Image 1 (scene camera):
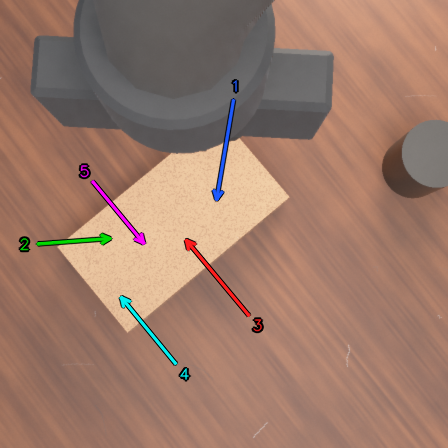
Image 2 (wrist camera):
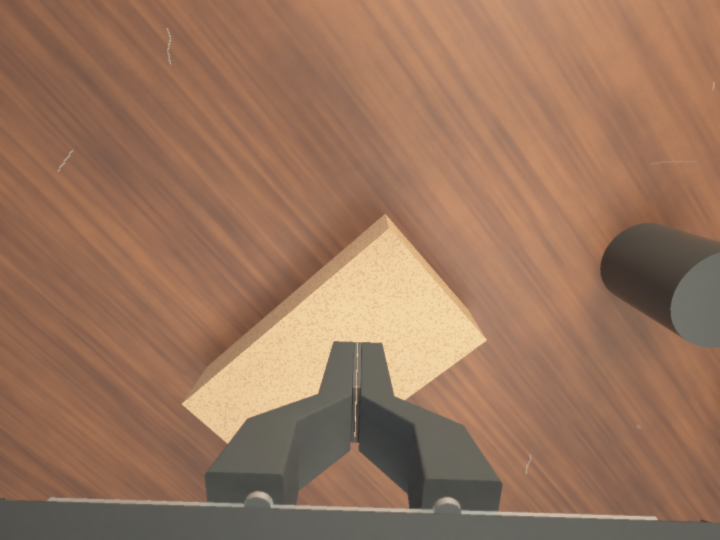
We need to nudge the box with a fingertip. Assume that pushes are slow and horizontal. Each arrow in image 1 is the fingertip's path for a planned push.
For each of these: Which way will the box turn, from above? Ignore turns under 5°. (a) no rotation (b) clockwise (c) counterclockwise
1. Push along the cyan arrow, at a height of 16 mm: b
